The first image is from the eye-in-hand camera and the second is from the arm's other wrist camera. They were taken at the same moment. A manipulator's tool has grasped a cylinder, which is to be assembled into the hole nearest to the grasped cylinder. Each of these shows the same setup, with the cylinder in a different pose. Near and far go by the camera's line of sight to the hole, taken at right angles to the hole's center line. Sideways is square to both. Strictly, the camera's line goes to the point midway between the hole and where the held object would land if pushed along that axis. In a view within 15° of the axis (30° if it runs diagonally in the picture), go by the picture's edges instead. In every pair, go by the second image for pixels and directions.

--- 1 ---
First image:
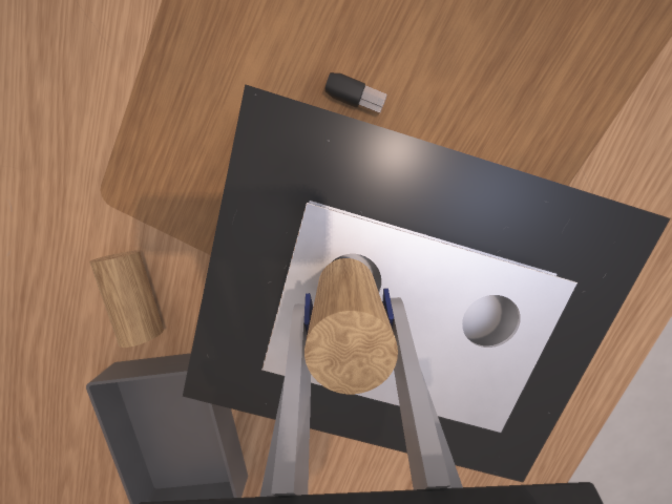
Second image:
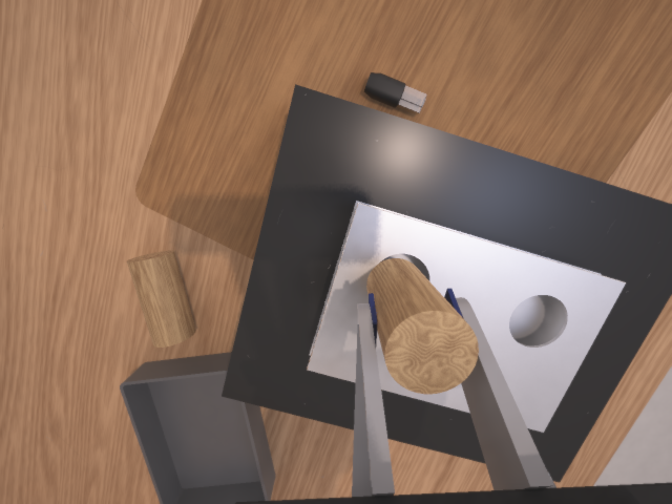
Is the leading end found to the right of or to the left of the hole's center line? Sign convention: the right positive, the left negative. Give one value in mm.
-3.3
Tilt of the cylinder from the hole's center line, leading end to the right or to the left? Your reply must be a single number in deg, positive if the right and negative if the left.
0.0
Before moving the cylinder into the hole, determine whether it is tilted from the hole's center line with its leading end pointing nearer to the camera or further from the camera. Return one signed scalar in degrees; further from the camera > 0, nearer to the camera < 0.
0.0
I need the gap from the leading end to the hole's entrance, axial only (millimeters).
0.2 mm

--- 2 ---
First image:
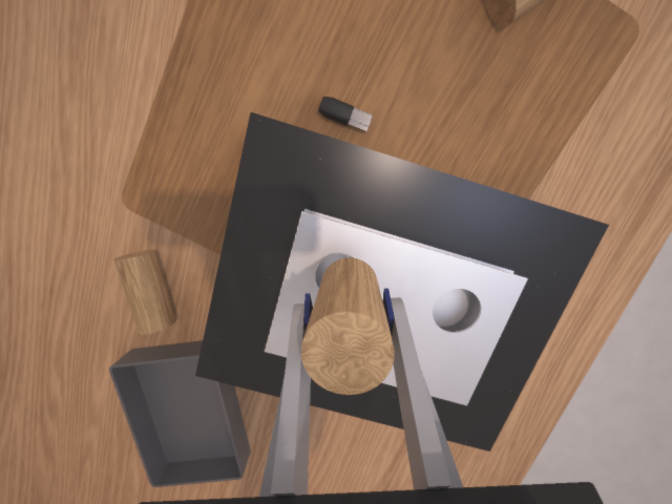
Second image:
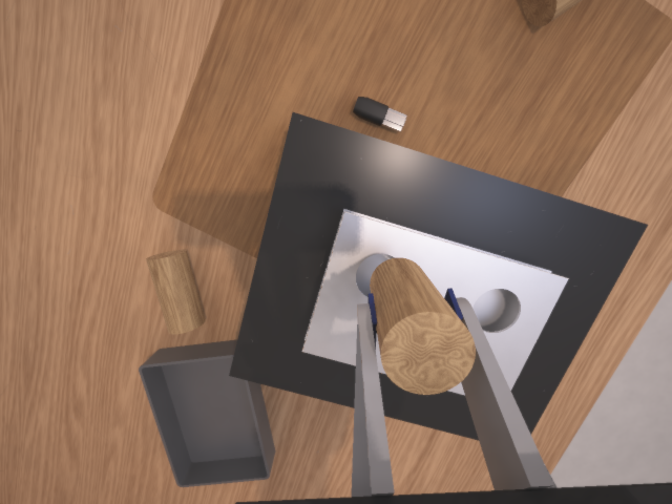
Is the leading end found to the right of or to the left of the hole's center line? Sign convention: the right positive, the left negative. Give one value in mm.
+7.2
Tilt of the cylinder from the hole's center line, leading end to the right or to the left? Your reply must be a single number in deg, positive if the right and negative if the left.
+2.3
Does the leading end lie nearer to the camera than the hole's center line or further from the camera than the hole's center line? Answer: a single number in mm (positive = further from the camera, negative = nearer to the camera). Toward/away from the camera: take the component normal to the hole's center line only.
-3.4
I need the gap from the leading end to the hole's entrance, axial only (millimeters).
29.2 mm
